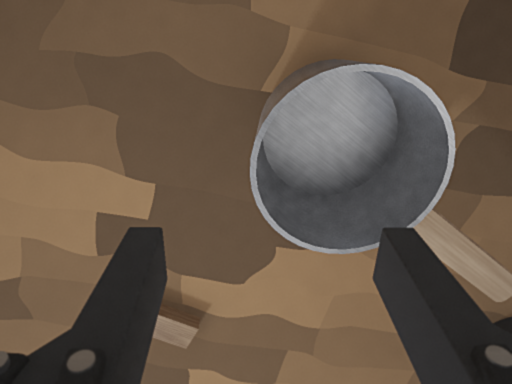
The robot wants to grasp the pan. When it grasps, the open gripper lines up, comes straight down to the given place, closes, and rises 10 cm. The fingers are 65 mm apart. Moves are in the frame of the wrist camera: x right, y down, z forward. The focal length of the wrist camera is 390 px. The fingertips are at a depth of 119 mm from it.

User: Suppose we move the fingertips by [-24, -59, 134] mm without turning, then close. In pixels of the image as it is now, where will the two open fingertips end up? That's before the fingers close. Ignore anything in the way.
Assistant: [176, 129] and [276, 130]

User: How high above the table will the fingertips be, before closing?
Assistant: 26 mm

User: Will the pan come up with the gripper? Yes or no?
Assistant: Yes

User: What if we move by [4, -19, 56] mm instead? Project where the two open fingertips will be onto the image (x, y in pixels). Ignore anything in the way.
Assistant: [203, 193] and [347, 193]

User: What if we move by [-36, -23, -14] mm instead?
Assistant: [17, 176] and [260, 178]
